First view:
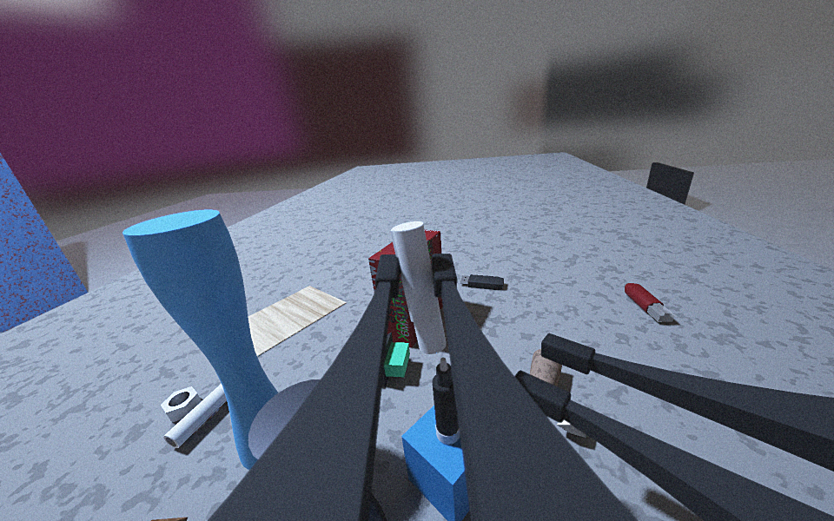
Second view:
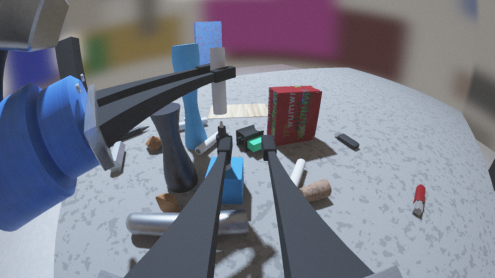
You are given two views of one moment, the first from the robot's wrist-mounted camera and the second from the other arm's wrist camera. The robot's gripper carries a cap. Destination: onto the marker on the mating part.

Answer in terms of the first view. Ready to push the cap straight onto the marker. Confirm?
No. Swing the cap's top 6° right and 5° towards the camera, pivoting on its leading end. Move the cap 3.9 mm right and 2.4 mm towards the camera. Then push it straight on.
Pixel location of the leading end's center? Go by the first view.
x=432, y=345
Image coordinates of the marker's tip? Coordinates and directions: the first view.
x=443, y=359
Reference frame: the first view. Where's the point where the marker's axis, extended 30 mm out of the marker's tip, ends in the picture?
x=439, y=298
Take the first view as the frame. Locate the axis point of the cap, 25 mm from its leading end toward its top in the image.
x=421, y=293
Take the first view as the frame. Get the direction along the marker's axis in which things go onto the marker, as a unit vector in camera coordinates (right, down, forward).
[0.09, 0.90, 0.42]
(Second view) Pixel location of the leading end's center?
x=220, y=113
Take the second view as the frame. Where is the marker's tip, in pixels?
x=221, y=121
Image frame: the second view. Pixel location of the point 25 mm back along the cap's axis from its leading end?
x=218, y=82
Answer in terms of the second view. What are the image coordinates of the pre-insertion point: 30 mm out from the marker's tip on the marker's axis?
x=218, y=85
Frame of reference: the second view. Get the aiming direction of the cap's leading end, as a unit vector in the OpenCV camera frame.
[0.02, 0.92, 0.40]
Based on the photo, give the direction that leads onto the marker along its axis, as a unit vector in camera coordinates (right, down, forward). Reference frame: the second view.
[0.01, 0.86, 0.52]
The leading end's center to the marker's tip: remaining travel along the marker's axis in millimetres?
5.4 mm
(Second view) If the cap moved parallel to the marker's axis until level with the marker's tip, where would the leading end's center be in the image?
x=220, y=119
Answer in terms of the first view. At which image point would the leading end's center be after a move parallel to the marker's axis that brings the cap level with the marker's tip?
x=433, y=355
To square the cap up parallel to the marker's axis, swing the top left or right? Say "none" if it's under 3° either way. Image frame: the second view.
none
